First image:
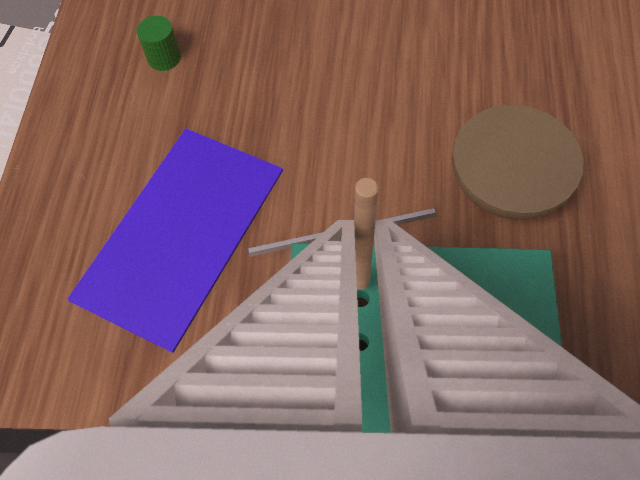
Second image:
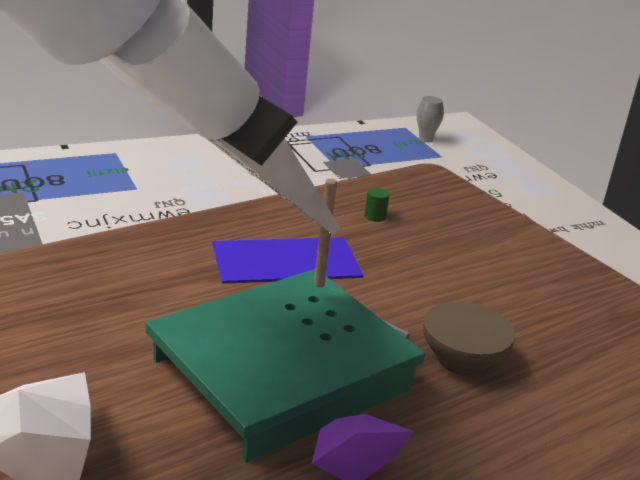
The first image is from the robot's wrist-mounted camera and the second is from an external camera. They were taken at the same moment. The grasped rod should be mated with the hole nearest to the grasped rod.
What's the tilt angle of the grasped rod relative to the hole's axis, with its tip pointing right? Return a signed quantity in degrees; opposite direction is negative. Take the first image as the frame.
0
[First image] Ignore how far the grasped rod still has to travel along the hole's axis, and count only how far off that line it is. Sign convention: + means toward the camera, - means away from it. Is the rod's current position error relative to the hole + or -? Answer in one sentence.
The error is -.
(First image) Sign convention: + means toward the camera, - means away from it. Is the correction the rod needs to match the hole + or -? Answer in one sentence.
The correction is +.
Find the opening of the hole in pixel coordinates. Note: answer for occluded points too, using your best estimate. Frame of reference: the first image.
(360, 298)
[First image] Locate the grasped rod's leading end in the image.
(361, 281)
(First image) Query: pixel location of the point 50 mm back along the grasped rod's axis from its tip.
(365, 211)
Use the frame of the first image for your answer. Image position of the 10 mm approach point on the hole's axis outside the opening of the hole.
(361, 287)
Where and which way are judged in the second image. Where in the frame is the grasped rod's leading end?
(319, 285)
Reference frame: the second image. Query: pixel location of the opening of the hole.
(313, 299)
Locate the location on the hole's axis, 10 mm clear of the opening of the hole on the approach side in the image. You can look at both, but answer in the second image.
(315, 283)
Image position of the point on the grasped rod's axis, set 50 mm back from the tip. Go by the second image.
(328, 203)
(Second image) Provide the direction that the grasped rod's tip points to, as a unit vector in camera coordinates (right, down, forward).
[-0.10, 0.86, 0.49]
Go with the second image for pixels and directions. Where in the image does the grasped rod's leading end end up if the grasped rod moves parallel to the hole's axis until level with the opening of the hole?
(317, 297)
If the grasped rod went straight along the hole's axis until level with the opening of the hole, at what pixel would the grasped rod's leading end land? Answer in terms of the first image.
(360, 291)
